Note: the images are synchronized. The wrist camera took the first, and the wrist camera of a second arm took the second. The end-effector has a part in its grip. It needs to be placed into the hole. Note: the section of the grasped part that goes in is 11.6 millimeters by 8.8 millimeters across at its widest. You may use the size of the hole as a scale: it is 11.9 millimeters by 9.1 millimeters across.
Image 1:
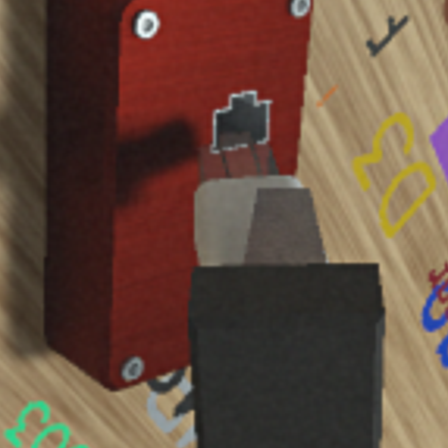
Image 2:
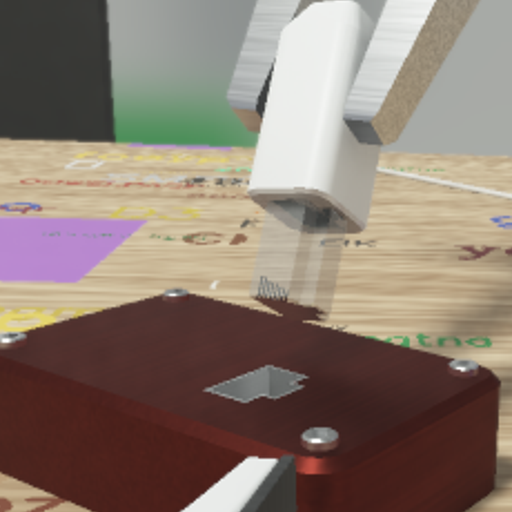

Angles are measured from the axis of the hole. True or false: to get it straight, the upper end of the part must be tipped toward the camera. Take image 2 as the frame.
True

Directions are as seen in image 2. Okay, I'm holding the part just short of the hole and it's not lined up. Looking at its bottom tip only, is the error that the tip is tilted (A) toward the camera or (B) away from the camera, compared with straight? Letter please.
A

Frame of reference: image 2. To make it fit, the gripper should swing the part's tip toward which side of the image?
Right

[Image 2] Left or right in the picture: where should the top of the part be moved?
Left

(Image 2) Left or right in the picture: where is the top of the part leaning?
Right

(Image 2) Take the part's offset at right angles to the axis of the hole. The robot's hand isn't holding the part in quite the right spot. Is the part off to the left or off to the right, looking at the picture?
It's off to the right.

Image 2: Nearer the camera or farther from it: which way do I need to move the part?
Nearer the camera.

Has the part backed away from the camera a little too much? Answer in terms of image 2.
Yes

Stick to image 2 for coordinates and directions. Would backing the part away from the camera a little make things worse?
Yes
